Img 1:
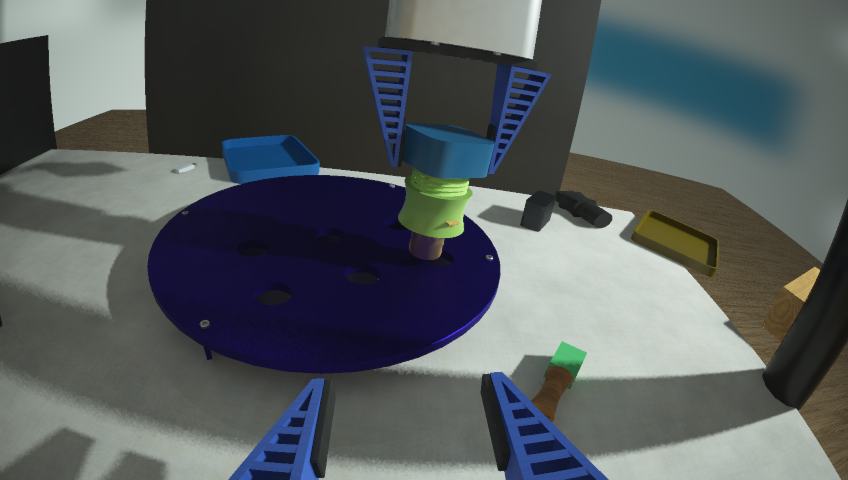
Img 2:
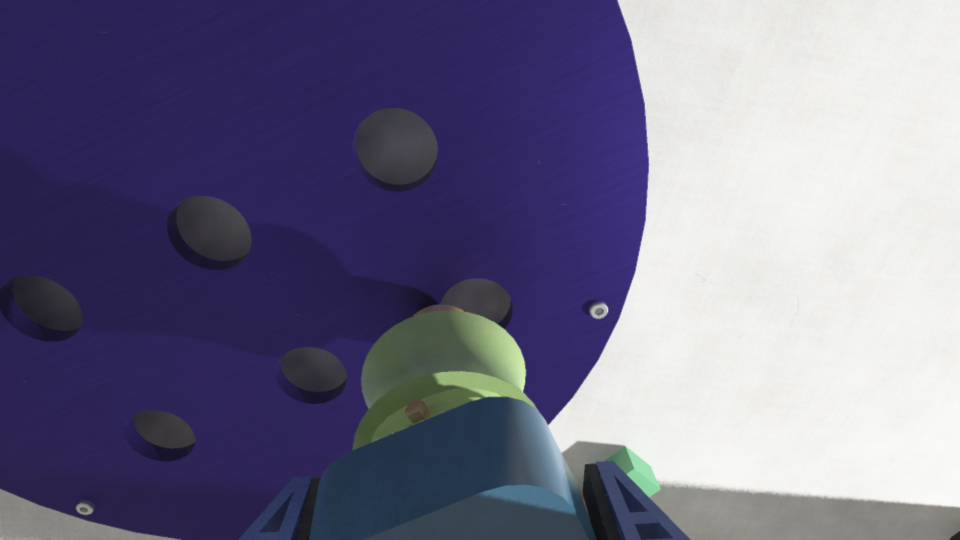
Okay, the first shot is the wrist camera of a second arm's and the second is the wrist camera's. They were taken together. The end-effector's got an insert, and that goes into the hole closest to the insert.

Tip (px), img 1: [424, 252]
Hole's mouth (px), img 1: [437, 257]
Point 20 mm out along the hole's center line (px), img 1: [442, 230]
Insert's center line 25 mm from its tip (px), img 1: [432, 216]
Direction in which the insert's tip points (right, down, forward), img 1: [-0.19, 0.88, 0.45]
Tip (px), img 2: [440, 334]
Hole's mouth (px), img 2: [476, 310]
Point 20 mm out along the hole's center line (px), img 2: [480, 350]
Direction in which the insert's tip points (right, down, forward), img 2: [-0.11, -0.44, 0.89]
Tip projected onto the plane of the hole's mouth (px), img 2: [440, 323]
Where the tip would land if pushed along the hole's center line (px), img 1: [423, 259]
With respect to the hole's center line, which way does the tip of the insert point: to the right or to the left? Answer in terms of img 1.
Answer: Left
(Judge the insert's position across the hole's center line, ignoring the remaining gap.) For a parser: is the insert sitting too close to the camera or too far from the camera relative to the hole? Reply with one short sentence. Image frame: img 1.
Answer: It is too close to the camera.
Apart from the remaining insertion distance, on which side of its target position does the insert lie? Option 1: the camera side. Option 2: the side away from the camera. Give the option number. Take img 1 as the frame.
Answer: 1
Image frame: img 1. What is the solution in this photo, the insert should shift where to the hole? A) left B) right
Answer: B
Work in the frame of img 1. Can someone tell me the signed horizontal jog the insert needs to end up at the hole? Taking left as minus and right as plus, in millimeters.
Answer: +9.1 mm
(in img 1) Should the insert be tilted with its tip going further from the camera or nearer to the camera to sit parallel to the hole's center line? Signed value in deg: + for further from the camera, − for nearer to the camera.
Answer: 1
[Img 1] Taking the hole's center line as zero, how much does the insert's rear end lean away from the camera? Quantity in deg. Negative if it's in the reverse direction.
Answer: 1
